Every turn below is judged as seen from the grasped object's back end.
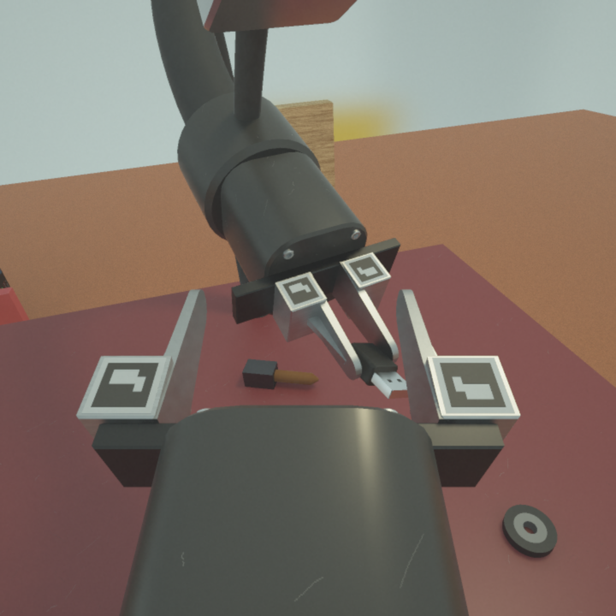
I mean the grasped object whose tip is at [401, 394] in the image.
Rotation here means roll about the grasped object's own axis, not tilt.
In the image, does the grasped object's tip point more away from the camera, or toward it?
Toward
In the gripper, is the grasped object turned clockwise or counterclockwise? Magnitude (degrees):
Counterclockwise, 24.6°
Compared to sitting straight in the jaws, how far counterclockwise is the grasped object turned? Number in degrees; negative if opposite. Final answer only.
24.6
